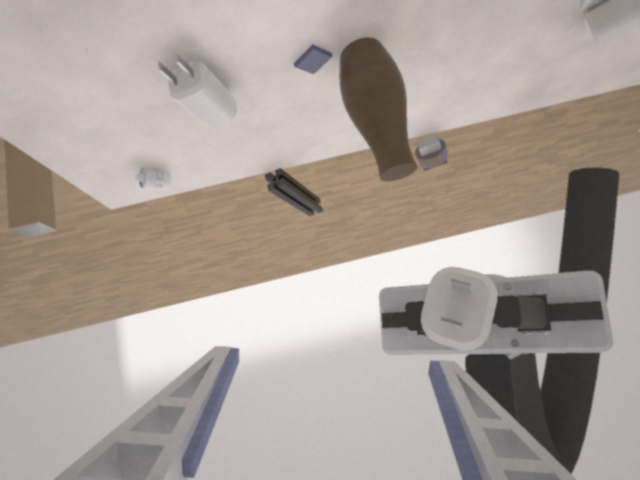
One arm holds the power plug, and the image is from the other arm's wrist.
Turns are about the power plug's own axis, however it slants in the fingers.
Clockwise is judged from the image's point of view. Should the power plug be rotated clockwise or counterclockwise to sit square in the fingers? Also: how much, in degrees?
counterclockwise, 18.6 degrees
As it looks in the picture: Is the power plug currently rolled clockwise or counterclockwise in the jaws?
clockwise
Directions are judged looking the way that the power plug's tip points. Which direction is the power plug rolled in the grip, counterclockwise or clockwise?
counterclockwise
